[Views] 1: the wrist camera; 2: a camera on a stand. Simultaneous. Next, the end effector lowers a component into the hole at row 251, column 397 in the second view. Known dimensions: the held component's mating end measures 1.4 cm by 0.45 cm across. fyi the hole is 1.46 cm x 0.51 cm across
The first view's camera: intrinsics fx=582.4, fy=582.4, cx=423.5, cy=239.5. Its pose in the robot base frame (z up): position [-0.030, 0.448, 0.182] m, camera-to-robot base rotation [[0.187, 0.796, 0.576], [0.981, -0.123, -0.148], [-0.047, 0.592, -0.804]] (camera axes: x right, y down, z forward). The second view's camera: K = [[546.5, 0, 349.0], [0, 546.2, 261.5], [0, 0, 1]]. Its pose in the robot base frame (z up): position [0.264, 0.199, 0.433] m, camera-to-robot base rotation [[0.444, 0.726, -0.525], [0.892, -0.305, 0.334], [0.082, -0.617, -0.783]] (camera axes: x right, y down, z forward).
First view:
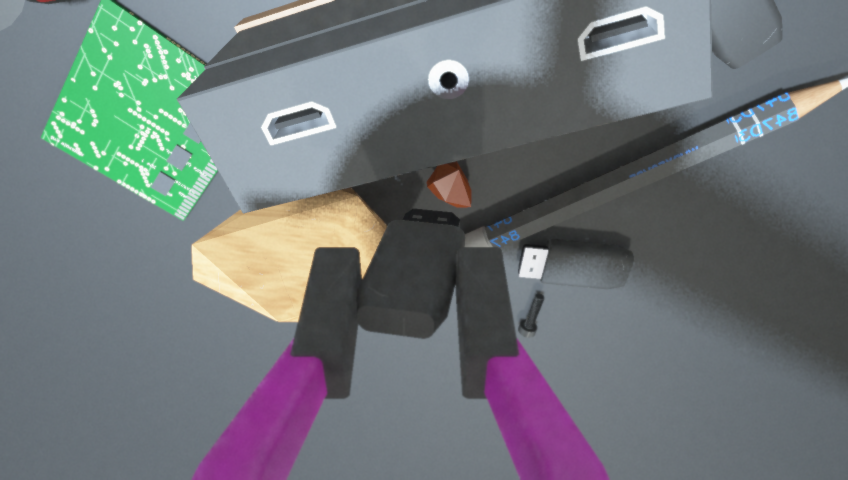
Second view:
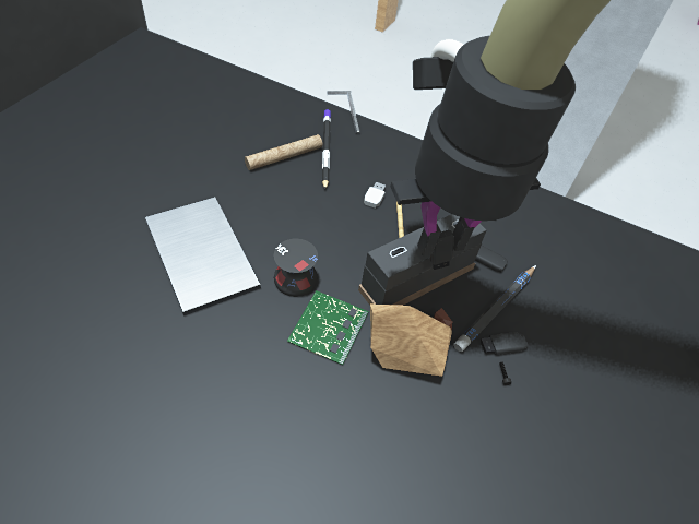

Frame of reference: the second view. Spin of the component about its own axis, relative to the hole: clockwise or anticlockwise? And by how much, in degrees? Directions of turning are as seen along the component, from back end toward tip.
clockwise, 17°

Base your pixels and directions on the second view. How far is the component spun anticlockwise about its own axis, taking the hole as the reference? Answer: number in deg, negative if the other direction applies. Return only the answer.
-17

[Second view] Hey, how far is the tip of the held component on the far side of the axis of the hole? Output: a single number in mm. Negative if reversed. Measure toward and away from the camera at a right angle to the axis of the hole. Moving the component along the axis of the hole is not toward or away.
-3.6

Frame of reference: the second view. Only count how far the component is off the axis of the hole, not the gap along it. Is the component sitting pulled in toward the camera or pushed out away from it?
Pulled in toward the camera, 3.6 mm.

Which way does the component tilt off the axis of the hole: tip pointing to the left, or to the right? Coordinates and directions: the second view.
right

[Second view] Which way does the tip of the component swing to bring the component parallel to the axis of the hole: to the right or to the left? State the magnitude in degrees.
left, 9°
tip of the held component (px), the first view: (432, 217)
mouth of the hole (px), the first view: (296, 122)
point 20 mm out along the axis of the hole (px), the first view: (274, 165)
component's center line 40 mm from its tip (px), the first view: (396, 318)
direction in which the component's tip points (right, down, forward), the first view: [0.19, -0.52, 0.83]
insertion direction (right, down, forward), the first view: [0.05, -0.59, 0.80]
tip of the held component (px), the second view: (440, 266)
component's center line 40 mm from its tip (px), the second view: (443, 235)
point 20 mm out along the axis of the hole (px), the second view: (401, 236)
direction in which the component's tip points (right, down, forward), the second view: [0.07, 0.64, 0.76]
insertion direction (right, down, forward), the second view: [-0.08, 0.62, 0.78]
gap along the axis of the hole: 1.1 mm
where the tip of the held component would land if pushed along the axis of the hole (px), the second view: (440, 266)
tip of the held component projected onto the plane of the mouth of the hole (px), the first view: (432, 215)
